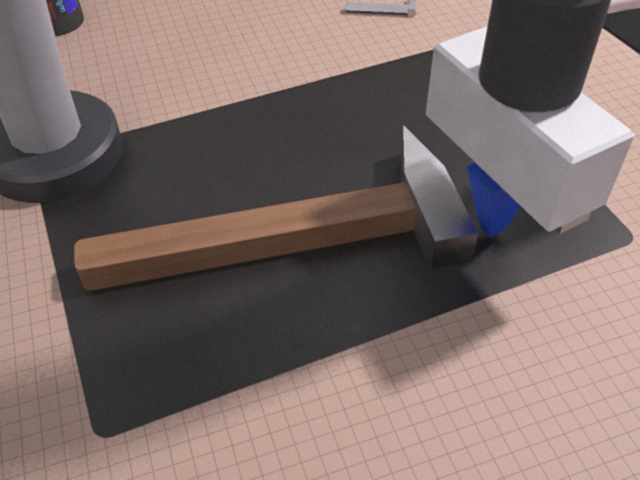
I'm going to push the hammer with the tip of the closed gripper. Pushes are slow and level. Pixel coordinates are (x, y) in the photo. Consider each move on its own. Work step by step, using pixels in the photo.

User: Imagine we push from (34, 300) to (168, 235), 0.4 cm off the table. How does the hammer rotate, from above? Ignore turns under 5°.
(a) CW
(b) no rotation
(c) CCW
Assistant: Center of mass: (410, 206)
Looking along the push, its line passes 6.9 cm left of the center of mass.
Pushing on the left turns it clockwise.
Answer: a

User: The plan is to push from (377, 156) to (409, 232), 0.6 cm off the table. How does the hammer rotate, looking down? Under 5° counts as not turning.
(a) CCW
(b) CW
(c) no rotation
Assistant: Center of mass: (410, 206)
Looking along the push, its line passes 0.5 cm right of the center of mass.
Pushing on the right turns it counterclockwise.
Answer: a

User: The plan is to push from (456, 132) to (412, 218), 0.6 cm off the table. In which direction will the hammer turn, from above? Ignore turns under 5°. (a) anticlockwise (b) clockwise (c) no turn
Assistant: Center of mass: (410, 206)
Looking along the push, its line passes 0.3 cm left of the center of mass.
That leaves almost no lever to turn it.
Answer: c

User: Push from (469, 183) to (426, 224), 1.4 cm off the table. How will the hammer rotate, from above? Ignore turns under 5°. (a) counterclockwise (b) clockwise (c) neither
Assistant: Center of mass: (410, 206)
Looking along the push, its line passes 1.6 cm left of the center of mass.
Pushing on the left turns it clockwise.
Answer: b

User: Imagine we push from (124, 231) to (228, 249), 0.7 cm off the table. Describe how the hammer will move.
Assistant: Center of mass: (410, 206)
Looking along the push, its line passes 5.1 cm right of the center of mass.
Pushing on the right turns it counterclockwise.
Answer: It slides, and turns counterclockwise by about 10° (seen from above).

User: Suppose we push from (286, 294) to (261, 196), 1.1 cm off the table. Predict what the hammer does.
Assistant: Center of mass: (410, 206)
Looking along the push, its line passes 8.3 cm left of the center of mass.
Pushing on the left turns it clockwise.
Answer: It slides, and turns clockwise by about 25° (seen from above).

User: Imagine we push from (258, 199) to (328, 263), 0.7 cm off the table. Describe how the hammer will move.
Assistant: Center of mass: (410, 206)
Looking along the push, its line passes 6.2 cm right of the center of mass.
Pushing on the right turns it counterclockwise.
Answer: It slides, and turns counterclockwise by about 35° (seen from above).

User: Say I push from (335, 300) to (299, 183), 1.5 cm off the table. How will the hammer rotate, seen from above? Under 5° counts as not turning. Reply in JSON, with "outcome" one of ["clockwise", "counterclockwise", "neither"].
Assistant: Center of mass: (410, 206)
Looking along the push, its line passes 6.0 cm left of the center of mass.
Pushing on the left turns it clockwise.
Answer: {"outcome": "clockwise"}
